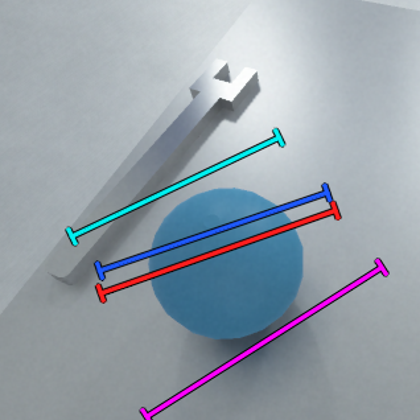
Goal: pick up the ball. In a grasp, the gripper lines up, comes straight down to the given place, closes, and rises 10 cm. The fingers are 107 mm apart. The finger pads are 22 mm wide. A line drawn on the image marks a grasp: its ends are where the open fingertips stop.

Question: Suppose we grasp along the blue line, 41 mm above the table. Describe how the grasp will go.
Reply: It's held firmly, and lifts cleanly.
